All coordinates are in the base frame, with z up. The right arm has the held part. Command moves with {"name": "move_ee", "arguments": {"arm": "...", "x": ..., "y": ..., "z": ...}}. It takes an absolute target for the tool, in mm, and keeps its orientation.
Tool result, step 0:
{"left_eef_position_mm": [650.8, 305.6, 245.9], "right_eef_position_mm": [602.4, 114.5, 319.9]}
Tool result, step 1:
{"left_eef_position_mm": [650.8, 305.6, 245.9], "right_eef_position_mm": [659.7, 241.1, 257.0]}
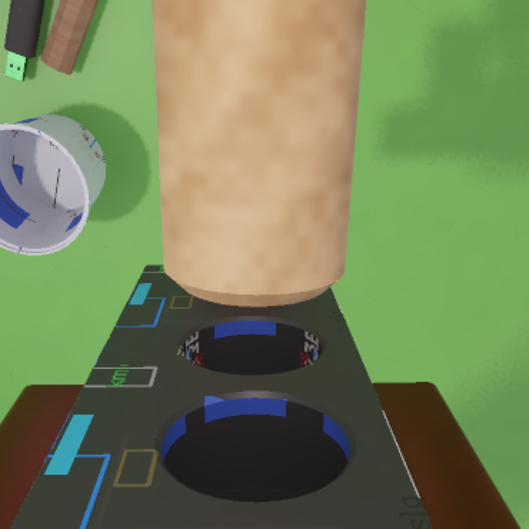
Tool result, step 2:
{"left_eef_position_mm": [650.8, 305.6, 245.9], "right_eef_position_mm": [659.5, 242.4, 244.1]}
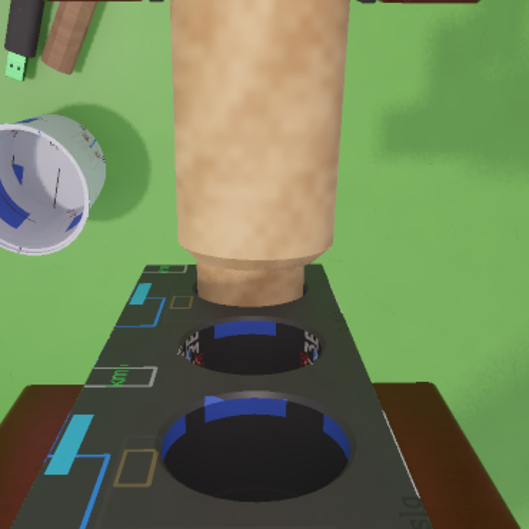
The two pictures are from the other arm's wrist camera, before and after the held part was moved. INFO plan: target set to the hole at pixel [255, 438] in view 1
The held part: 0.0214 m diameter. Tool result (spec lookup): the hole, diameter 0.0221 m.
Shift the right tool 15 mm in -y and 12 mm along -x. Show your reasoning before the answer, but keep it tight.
Now at [659.5, 242.4, 244.1]
Move by [-12.0, -15.0, 0.0]
x: 659.5 - 12.0 = 647.5
y: 242.4 - 15.0 = 227.4
z: 244.1 + 0.0 = 244.1
Final answer: {"name": "move_ee", "arguments": {"arm": "right", "x": 647.5, "y": 227.4, "z": 244.1}}
